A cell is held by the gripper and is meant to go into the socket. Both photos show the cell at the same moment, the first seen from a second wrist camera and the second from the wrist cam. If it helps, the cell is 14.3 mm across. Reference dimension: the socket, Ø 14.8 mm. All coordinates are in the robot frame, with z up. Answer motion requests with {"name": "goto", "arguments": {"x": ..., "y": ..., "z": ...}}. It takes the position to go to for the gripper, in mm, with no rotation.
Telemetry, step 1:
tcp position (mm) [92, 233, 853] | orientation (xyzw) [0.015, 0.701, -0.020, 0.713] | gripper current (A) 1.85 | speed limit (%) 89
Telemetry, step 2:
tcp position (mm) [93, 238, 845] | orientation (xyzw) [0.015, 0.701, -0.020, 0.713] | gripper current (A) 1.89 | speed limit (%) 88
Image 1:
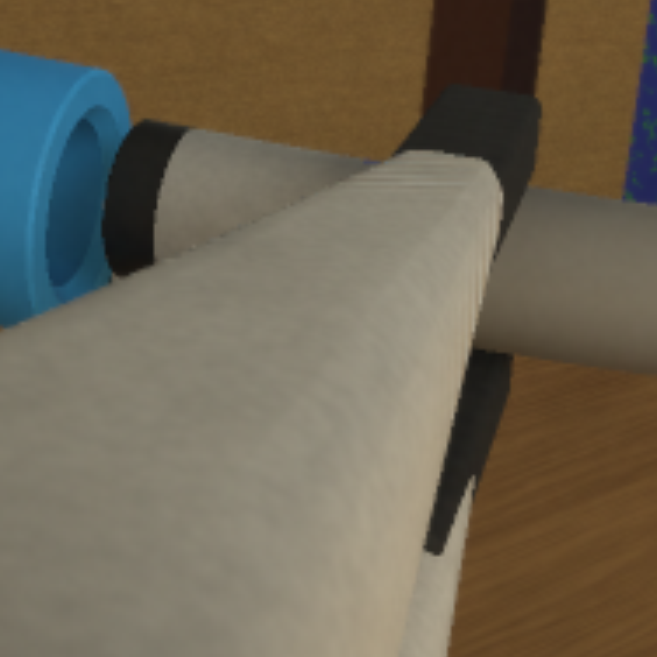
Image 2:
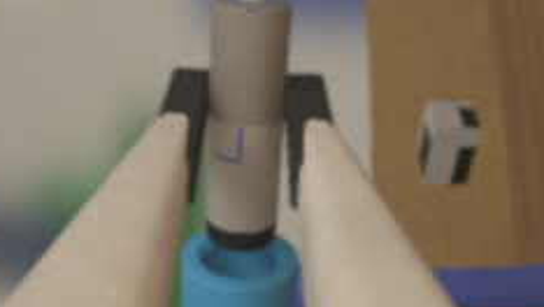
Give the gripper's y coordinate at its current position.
238 mm

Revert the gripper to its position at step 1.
{"name": "goto", "arguments": {"x": 92, "y": 233, "z": 853}}

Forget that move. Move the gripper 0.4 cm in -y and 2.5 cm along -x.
{"name": "goto", "arguments": {"x": 68, "y": 234, "z": 845}}
